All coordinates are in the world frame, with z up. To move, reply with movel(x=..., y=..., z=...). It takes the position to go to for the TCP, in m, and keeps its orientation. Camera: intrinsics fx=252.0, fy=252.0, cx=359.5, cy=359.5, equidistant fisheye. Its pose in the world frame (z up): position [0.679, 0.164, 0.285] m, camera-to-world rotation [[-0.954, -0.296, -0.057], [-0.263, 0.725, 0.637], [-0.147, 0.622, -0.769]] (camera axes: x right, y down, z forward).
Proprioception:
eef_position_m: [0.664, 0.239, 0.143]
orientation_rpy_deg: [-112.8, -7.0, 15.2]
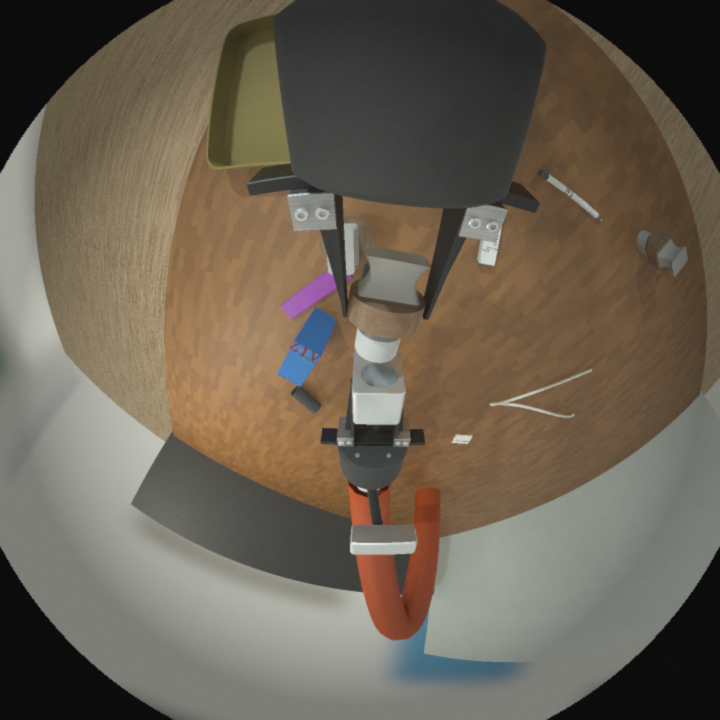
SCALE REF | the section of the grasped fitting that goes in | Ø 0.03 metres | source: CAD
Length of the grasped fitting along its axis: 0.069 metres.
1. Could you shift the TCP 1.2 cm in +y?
movel(x=0.664, y=0.251, z=0.143)
